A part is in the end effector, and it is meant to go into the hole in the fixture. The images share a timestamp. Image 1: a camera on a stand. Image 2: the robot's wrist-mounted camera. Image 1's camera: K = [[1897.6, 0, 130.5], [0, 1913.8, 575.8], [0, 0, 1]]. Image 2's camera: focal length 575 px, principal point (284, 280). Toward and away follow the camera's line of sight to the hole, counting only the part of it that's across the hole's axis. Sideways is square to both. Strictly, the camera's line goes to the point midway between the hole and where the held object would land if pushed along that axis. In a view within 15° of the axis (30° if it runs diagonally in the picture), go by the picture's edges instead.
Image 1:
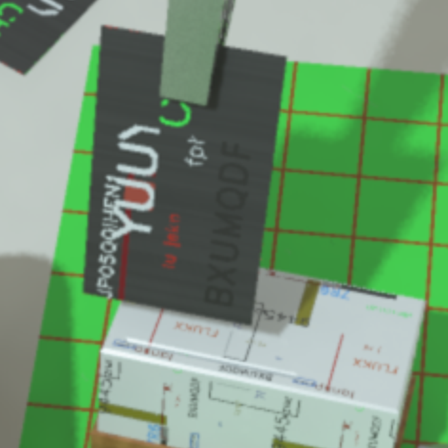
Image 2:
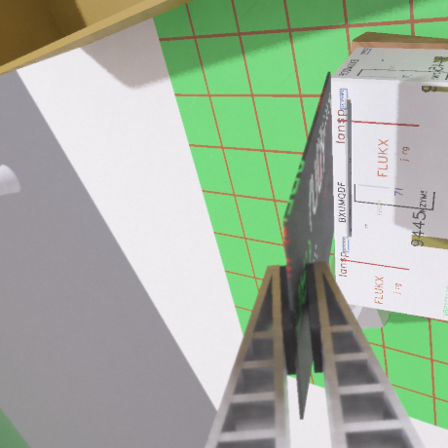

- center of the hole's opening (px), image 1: (210, 358)
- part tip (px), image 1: (166, 309)
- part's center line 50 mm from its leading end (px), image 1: (181, 159)
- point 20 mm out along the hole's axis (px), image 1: (215, 309)
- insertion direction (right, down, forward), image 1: [-0.04, 0.66, 0.75]
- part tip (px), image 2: (331, 156)
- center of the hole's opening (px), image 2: (349, 174)
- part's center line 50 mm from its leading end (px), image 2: (314, 239)
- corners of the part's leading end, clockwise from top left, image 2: (327, 76), (331, 76), (334, 224), (331, 224)
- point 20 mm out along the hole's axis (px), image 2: (333, 201)
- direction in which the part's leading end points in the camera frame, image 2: [0.15, -0.60, 0.79]
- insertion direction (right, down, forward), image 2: [0.34, -0.59, 0.73]
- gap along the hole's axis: 17.2 mm
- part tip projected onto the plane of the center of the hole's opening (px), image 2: (345, 135)
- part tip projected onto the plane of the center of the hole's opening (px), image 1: (163, 351)
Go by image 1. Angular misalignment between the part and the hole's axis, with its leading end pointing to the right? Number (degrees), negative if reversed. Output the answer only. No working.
-1
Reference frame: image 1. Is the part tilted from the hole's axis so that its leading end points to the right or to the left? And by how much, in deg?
left, 1°
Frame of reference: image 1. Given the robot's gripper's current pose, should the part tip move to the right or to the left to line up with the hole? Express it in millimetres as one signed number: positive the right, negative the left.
+15.0
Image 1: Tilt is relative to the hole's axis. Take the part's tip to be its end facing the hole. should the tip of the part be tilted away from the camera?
yes
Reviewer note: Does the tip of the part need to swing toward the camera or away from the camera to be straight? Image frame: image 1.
The tip needs to swing 11° away from the camera.
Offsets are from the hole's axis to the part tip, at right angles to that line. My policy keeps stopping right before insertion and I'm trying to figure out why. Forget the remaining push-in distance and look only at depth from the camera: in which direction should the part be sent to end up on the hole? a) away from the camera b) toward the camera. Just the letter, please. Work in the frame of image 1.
b
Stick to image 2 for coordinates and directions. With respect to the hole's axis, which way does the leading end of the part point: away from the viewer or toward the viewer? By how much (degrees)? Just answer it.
away, 6°
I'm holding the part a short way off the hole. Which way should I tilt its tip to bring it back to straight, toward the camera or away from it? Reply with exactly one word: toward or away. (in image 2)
toward
